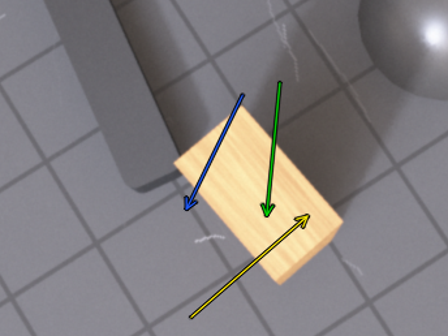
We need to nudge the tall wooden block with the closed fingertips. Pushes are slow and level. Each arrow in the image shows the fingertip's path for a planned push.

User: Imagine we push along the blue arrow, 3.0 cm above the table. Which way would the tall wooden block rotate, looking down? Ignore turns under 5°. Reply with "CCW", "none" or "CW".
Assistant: CCW
